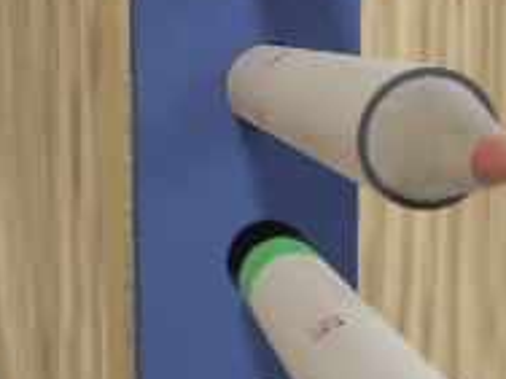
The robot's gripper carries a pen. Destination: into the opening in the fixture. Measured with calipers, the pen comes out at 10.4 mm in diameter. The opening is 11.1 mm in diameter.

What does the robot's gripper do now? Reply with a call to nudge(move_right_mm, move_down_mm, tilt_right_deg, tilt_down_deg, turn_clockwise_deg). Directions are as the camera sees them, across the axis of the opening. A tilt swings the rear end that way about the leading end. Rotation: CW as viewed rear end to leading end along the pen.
nudge(0.2, 0.1, 0, 0, 0)
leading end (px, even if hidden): (280, 278)
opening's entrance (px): (268, 262)
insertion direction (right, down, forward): [-0.02, -0.20, 0.98]
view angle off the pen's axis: 12 deg

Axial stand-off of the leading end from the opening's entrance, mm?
Can't tell exactly from nearly end-on: probably 0 to 19 mm. A side view would settle it.
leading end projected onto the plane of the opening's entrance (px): (266, 261)
